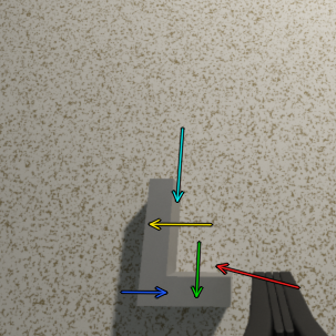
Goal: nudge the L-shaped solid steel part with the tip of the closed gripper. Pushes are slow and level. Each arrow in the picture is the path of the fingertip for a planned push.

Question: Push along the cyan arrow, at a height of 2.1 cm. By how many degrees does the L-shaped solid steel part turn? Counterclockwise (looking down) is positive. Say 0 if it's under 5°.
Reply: 0

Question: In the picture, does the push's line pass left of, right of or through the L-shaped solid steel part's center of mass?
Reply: Through it

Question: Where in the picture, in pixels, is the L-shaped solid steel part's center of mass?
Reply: [174, 254]

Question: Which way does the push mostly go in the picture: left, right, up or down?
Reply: down
